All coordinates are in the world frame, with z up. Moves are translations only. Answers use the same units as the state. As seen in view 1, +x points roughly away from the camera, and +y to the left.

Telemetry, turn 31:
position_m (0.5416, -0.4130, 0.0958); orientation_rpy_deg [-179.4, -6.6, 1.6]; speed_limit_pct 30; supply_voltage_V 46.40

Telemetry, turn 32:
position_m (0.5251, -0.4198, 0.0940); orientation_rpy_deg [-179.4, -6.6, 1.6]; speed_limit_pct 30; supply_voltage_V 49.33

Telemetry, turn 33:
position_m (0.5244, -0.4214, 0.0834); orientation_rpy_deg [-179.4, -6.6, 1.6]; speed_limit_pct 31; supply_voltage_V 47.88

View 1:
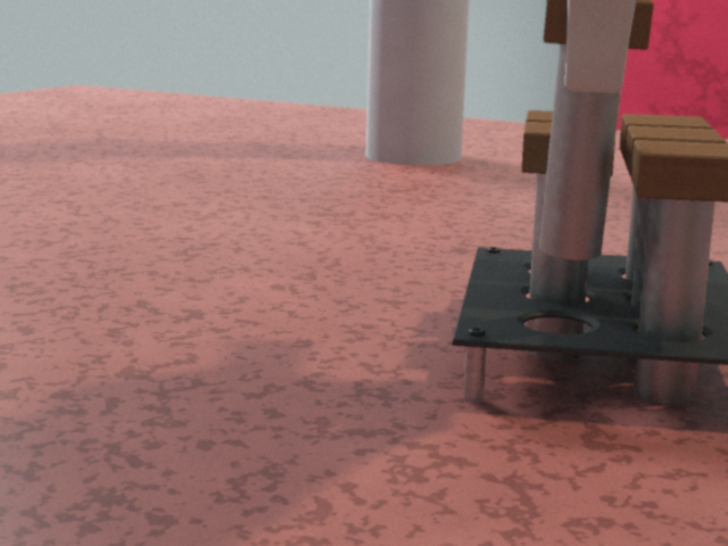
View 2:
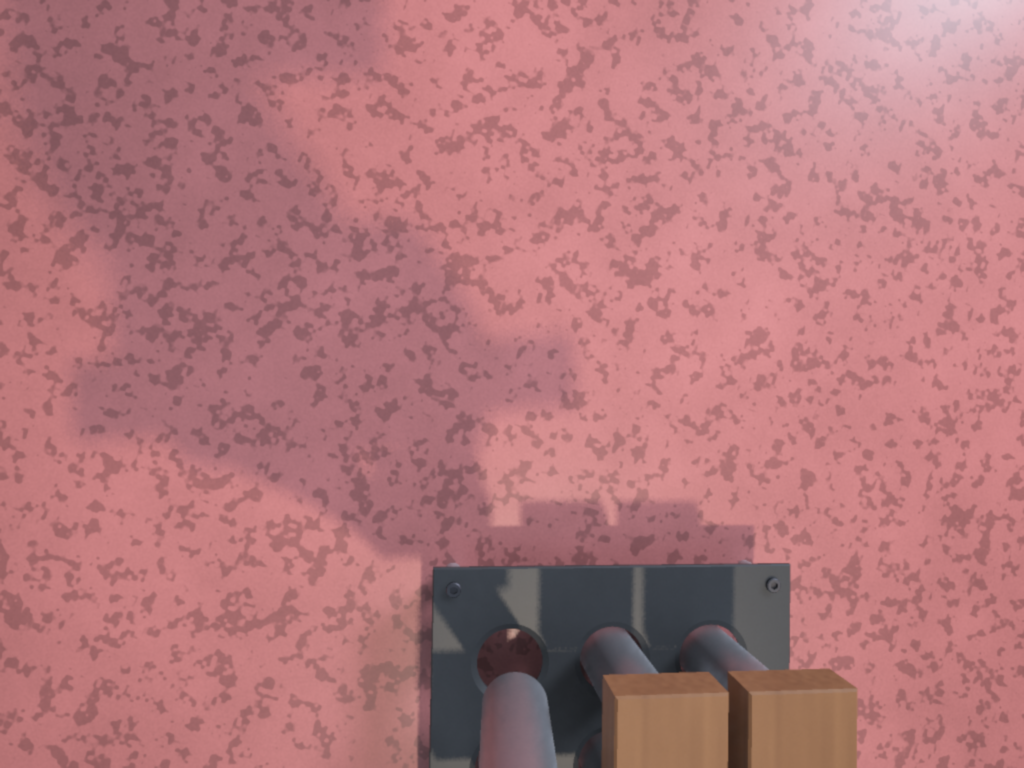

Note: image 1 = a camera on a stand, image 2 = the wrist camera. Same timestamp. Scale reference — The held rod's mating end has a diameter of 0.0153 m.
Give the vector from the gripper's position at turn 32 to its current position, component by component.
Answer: (-0.0007, -0.0016, -0.0106)
